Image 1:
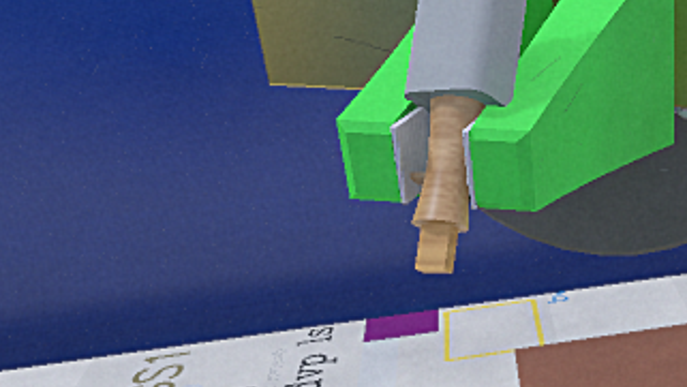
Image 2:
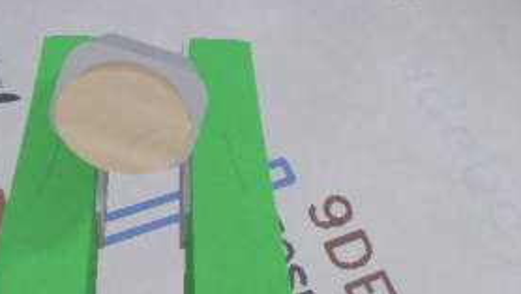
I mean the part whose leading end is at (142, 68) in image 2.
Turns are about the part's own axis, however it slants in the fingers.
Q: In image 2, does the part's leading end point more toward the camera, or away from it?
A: Away
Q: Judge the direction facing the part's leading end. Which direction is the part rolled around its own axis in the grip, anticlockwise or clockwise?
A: Anticlockwise
